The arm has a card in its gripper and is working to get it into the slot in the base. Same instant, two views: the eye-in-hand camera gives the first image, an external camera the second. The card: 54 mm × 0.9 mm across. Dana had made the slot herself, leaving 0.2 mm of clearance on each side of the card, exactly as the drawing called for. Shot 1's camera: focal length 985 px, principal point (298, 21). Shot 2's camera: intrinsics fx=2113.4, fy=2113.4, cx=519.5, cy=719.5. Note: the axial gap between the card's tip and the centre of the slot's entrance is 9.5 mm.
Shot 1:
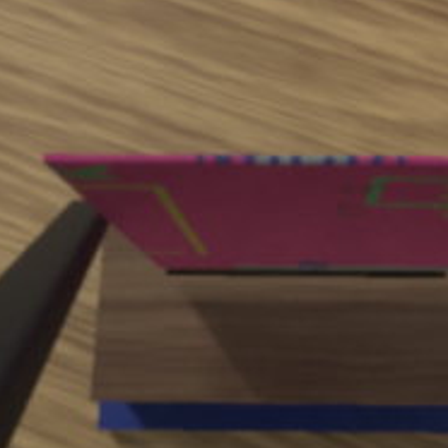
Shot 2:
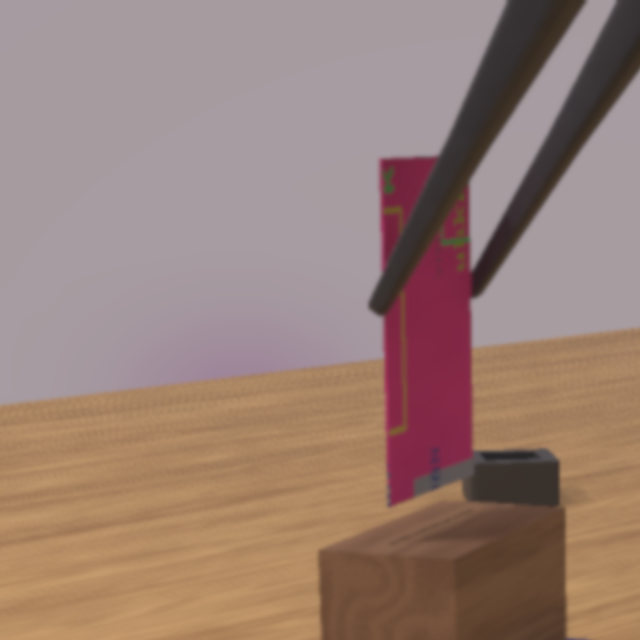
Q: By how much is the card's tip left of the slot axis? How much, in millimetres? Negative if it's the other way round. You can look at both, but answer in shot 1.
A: 0.0
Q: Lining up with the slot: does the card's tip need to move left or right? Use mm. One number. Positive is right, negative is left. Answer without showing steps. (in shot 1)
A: 0.0
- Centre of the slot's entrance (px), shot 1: (305, 273)
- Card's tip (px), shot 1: (306, 266)
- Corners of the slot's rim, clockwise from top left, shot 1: (171, 268), (440, 271), (441, 277), (170, 275)
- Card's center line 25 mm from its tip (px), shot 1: (305, 246)
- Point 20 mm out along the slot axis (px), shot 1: (306, 258)
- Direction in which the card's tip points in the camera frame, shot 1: [0.01, 0.36, 0.93]
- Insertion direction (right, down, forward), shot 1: [0.00, 0.37, 0.93]
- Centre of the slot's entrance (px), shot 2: (433, 526)
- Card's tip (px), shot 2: (432, 490)
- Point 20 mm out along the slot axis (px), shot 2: (431, 451)
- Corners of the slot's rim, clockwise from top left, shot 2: (389, 543), (469, 509), (473, 510), (393, 543)
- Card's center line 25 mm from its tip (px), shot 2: (430, 396)
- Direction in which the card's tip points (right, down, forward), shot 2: [0.01, 0.96, 0.27]
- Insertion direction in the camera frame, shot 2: [0.01, 0.96, 0.27]
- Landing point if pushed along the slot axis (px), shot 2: (433, 526)
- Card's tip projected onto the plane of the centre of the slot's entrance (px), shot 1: (306, 273)
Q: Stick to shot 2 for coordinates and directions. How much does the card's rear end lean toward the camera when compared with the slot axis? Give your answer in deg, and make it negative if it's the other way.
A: 0
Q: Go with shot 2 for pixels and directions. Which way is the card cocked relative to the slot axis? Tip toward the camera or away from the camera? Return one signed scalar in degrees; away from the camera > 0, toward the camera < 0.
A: 0
